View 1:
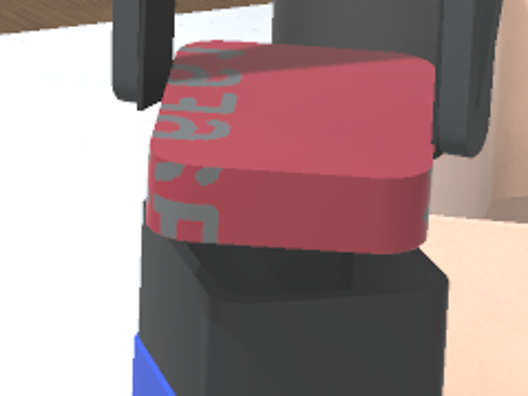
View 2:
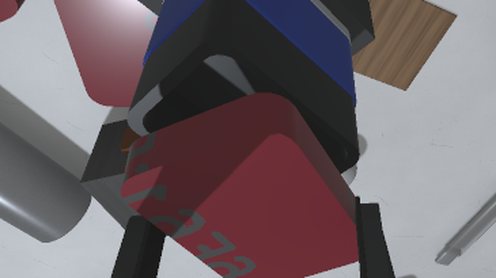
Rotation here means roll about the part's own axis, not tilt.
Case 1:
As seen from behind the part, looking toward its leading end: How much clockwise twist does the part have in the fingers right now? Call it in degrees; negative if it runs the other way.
-21
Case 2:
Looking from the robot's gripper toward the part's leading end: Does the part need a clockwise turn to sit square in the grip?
yes
